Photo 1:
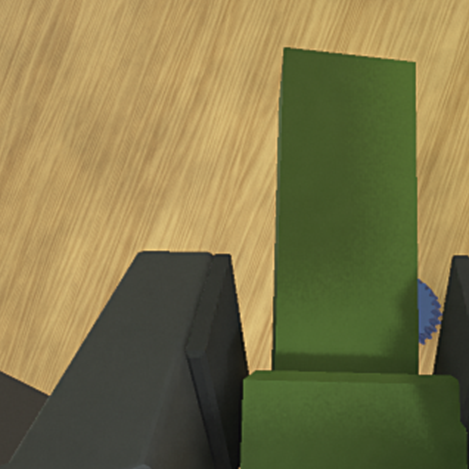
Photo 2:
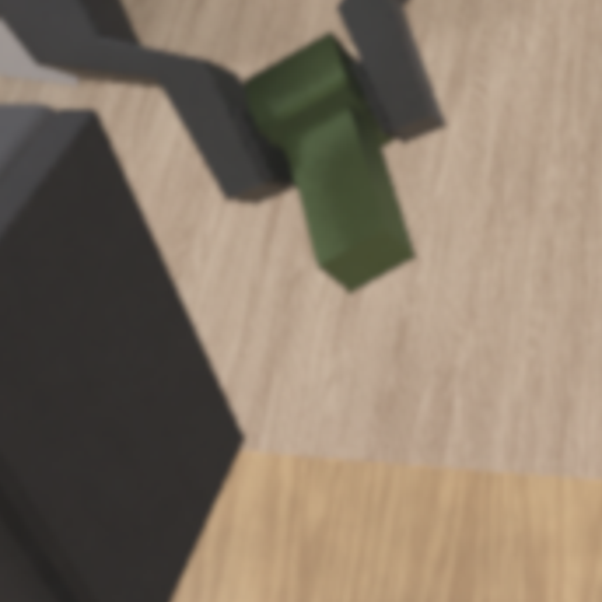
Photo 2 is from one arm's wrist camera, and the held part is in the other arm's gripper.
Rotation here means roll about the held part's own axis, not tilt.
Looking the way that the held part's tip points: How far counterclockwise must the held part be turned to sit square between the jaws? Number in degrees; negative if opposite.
9
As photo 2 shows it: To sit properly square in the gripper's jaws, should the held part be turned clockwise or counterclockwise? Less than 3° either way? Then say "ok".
Clockwise
